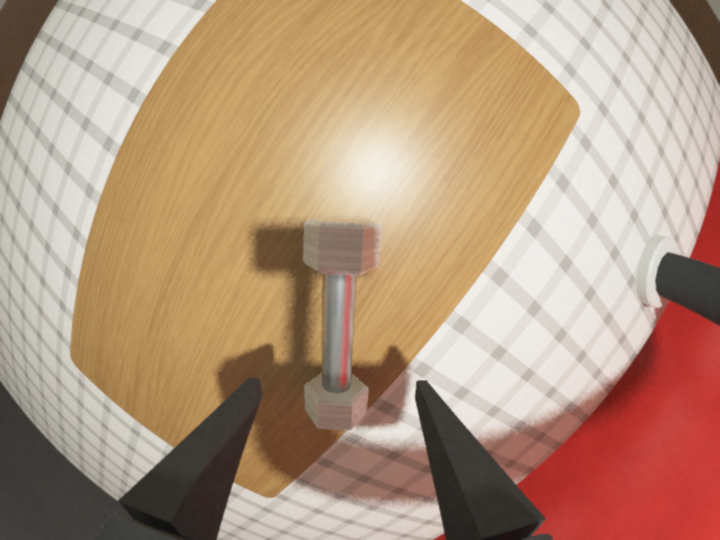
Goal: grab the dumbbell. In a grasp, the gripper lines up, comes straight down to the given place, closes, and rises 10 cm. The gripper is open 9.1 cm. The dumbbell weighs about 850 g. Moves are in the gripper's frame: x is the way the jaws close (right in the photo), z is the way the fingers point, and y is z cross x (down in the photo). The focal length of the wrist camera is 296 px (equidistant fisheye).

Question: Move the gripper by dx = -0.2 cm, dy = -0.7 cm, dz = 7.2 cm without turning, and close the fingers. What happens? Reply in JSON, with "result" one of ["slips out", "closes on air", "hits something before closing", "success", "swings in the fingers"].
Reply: {"result": "success"}

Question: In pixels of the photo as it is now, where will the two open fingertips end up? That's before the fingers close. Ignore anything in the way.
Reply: (282, 326) and (397, 327)

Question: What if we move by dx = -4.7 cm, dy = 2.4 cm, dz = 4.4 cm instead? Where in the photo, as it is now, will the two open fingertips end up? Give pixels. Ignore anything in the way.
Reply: (224, 374) and (339, 381)
